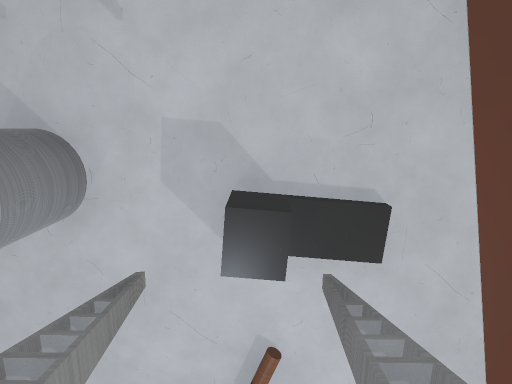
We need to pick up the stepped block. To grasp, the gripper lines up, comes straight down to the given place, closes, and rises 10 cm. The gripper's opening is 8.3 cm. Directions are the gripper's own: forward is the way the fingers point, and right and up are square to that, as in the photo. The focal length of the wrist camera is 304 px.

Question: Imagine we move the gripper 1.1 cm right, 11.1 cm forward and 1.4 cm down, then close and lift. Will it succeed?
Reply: Yes

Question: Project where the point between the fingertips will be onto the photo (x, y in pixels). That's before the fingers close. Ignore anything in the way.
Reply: (257, 231)
